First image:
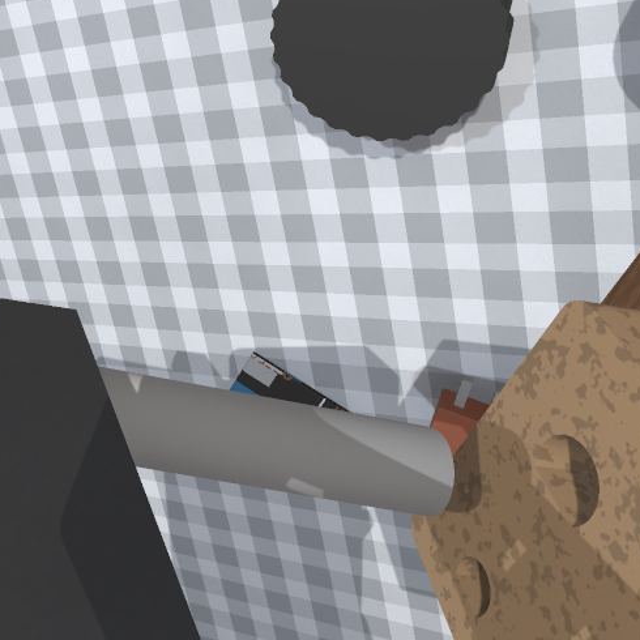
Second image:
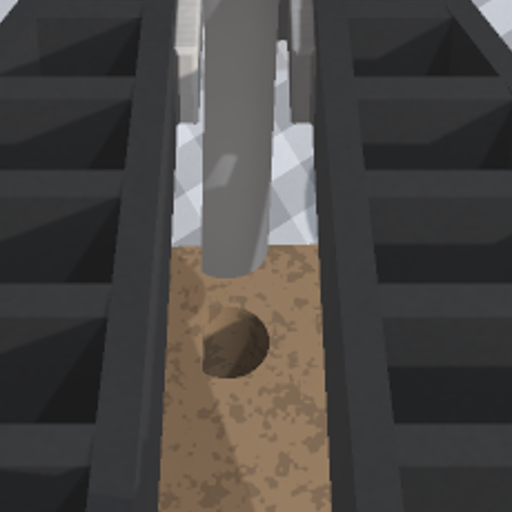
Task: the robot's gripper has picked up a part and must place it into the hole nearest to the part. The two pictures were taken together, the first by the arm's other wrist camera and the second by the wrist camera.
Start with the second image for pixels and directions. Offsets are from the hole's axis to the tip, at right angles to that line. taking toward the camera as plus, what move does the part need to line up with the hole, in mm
-1.4 mm
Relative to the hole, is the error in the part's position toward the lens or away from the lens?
Toward the lens
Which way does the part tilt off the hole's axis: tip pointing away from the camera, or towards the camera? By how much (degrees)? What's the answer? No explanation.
towards, 2°
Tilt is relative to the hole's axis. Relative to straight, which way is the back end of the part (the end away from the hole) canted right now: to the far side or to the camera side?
Far side
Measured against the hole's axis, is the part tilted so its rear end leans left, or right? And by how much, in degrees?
right, 1°
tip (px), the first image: [427, 470]
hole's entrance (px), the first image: [565, 480]
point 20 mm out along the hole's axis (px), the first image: [424, 461]
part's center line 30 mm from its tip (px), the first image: [204, 431]
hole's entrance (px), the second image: [227, 341]
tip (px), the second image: [226, 244]
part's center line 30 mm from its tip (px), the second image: [230, 60]
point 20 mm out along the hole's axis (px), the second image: [226, 236]
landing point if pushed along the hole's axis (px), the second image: [226, 350]
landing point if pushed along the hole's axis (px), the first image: [570, 490]
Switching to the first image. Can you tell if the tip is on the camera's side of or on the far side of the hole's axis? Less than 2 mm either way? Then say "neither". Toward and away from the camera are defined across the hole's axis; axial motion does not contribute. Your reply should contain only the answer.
neither
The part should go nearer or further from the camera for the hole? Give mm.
Further, 0.8 mm.
